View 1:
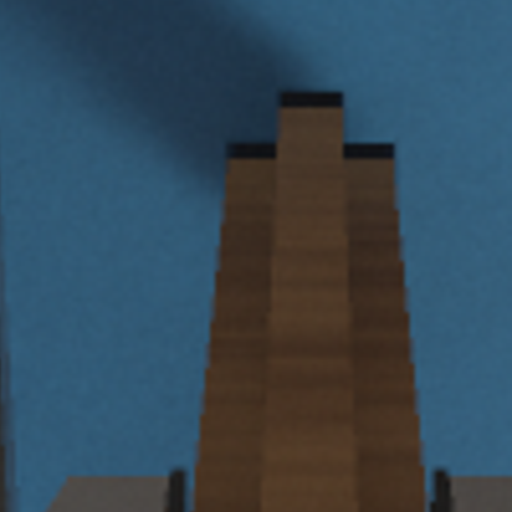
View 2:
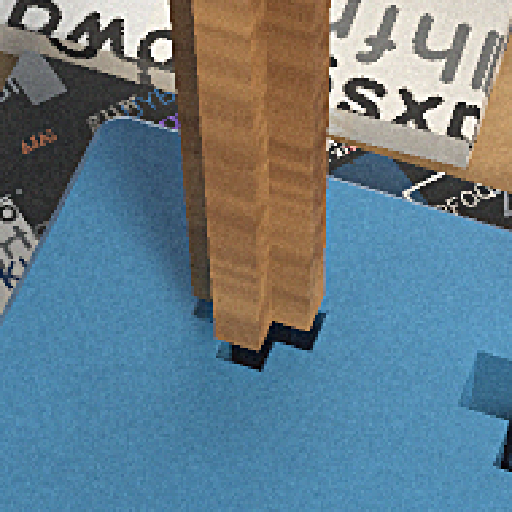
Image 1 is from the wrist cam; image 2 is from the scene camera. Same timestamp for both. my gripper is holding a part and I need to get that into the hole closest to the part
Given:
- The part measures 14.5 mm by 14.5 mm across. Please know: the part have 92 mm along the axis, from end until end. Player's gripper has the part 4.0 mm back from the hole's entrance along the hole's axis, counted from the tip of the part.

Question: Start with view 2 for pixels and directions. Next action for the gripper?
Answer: It's lined up and straight, so push it straight in.
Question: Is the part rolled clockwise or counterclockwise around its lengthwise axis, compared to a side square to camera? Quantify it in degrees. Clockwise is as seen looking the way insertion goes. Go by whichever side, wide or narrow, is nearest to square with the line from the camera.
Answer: 21.9 degrees clockwise
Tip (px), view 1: [310, 188]
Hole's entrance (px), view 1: [310, 173]
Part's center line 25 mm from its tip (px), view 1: [310, 282]
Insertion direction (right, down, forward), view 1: [0.00, -0.44, 0.90]
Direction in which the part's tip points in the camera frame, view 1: [0.00, -0.44, 0.90]
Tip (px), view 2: [258, 295]
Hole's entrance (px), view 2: [259, 313]
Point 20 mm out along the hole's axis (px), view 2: [257, 217]
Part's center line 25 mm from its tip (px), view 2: [254, 169]
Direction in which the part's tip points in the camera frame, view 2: [-0.05, 0.50, 0.87]
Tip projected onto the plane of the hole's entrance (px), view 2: [259, 313]
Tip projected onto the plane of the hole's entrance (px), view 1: [310, 174]
